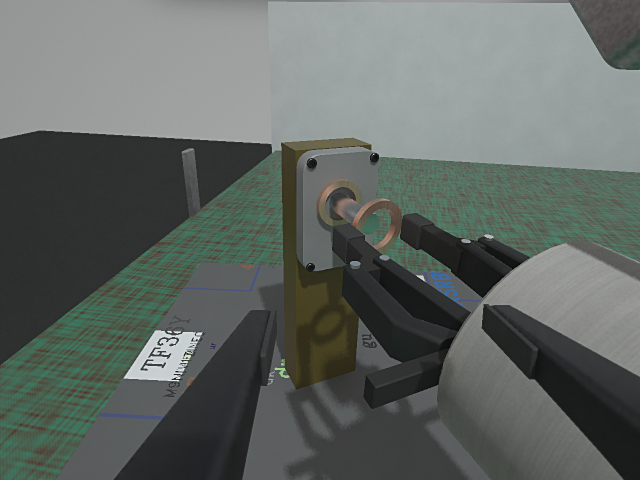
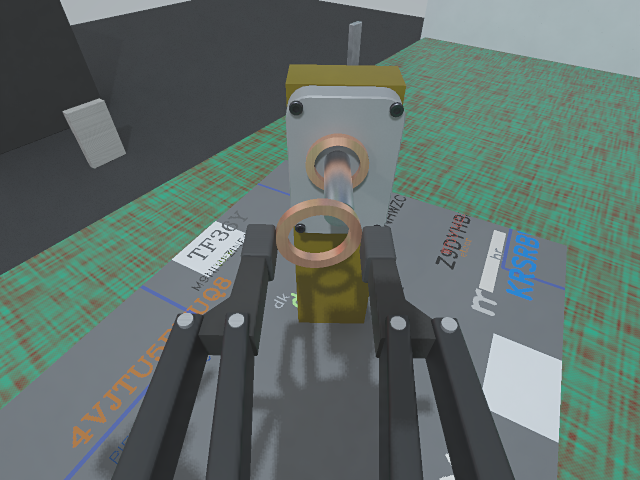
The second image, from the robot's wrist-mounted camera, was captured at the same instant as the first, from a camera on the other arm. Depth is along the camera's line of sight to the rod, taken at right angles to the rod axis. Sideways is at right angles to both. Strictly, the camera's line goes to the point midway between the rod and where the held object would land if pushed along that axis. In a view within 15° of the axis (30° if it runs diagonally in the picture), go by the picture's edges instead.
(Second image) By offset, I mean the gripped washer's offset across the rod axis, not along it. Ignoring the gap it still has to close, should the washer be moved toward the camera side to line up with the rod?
No
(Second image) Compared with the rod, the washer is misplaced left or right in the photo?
Left
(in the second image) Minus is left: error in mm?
-9.0 mm
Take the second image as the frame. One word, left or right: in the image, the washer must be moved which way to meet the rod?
right
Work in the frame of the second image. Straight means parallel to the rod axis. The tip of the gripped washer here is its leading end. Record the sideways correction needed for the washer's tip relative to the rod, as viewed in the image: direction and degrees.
Right, 7°
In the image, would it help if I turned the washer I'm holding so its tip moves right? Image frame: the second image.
Yes
